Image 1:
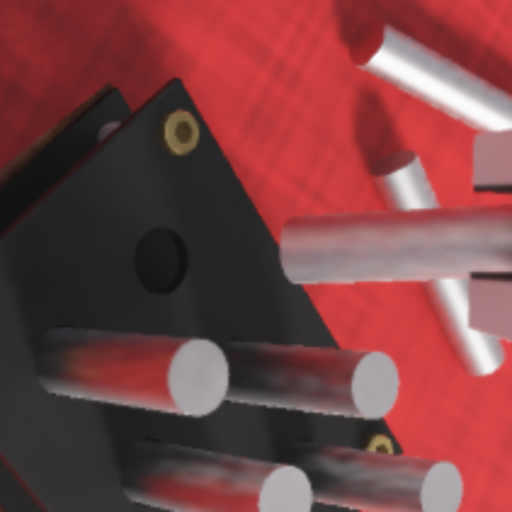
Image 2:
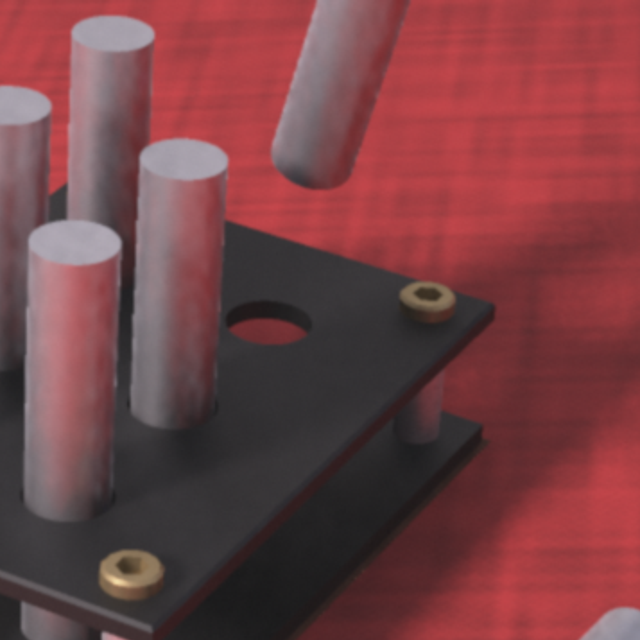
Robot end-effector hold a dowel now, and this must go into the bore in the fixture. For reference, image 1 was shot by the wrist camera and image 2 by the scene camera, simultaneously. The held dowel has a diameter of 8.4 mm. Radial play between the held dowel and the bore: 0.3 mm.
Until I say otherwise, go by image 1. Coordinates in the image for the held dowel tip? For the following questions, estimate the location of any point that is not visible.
[295, 249]
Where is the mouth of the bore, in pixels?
[161, 260]
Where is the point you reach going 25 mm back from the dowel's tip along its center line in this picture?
[487, 241]
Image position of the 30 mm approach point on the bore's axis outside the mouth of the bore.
[315, 262]
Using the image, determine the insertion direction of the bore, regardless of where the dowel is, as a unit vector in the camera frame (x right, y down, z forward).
[-0.79, 0.01, 0.62]
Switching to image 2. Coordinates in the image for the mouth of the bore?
[268, 322]
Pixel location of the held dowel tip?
[312, 159]
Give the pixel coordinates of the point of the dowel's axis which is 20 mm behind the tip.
[359, 14]
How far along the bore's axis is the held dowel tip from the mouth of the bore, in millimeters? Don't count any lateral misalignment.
21.2 mm
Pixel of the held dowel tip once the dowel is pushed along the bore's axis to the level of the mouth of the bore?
[299, 342]
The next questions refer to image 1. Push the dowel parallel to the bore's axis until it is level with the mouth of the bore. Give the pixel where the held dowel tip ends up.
[190, 249]
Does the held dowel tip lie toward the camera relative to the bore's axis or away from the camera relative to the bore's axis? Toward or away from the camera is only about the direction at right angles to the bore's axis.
Away
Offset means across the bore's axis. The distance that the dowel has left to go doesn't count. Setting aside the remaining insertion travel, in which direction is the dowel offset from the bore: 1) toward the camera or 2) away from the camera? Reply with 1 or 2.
2
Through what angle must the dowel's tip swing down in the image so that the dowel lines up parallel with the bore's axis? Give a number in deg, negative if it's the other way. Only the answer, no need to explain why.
-2
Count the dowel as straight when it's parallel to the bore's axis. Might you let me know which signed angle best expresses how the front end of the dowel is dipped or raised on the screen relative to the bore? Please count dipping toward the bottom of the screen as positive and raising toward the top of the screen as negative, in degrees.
+2°
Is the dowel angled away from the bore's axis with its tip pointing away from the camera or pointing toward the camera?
Toward
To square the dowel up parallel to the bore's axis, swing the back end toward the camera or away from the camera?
Toward
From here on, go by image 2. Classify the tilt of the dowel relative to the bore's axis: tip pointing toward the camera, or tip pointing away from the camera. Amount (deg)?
Away, 17 degrees
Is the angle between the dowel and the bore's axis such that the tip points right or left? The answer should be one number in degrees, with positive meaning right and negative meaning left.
-10
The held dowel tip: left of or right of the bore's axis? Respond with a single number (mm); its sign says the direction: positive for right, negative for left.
3.3
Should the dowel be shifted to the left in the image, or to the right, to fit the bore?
It should be shifted to the left.
